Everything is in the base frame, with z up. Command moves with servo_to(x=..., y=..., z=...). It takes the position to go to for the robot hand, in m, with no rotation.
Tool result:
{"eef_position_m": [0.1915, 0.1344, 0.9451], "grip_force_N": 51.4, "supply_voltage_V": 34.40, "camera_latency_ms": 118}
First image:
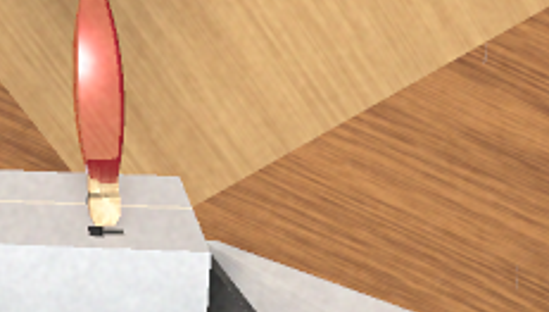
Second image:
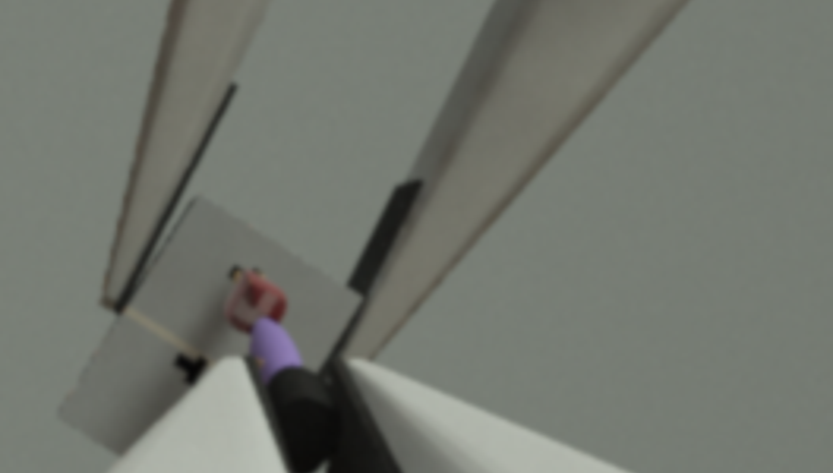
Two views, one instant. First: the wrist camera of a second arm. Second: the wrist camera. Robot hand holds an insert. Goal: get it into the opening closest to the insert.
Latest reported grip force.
51.4 N
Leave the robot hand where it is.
servo_to(x=0.1915, y=0.1344, z=0.9451)
